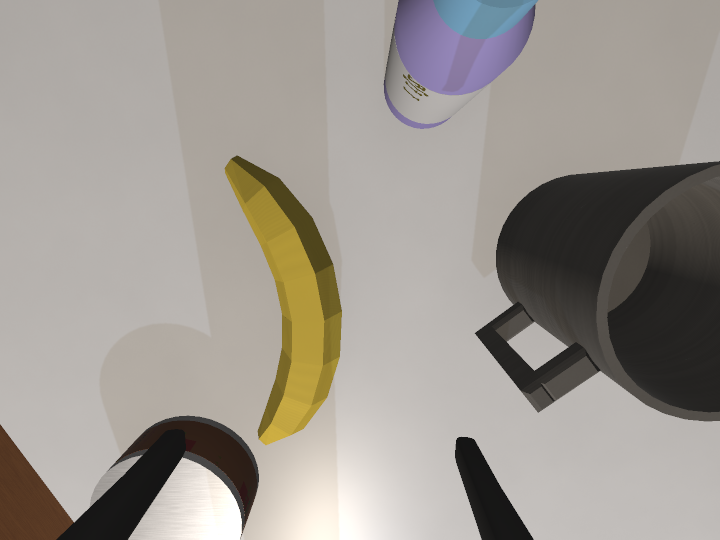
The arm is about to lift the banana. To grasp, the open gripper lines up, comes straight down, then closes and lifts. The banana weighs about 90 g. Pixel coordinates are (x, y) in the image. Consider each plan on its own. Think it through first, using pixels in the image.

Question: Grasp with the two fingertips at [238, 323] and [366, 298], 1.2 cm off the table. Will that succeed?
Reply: Way in: clear.
The fingers overlap it by 1.6 cm from their tips.
Width at the pads: 3.3 cm
Once gripped, the pads press on it about 5° from head-on.
Weight: about 90 g
Center of mass: [296, 312], 0.9 cm horizontally from the middle of where it's gripped
The pads can hold that.
Answer: Yes

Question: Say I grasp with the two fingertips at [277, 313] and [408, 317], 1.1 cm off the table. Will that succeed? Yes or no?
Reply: Way in: clear.
The fingers overlap it by 1.7 cm from their tips.
Width at the pads: 3.2 cm
Once gripped, the pads press on it head-on.
Weight: about 90 g
Center of mass: [296, 312], 0.9 cm horizontally from the middle of where it's gripped
The pads can hold that.
Answer: Yes

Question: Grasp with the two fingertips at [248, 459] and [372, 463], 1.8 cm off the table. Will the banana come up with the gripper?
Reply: Way in: clear.
Between the pads: nothing. They close 0.8 cm short of it.
Answer: No
